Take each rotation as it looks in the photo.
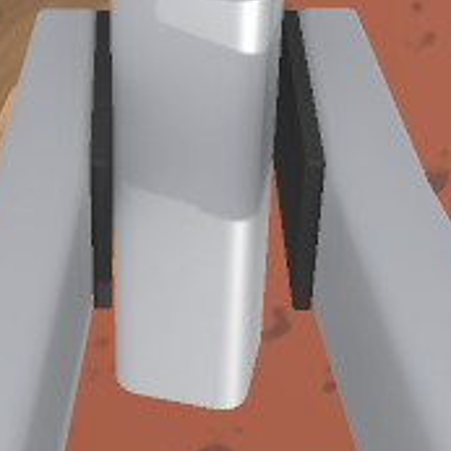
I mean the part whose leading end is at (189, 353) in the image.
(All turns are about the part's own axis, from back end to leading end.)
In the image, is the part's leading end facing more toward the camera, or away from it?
away
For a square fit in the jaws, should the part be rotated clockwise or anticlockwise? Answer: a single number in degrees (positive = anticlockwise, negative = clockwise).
14.1
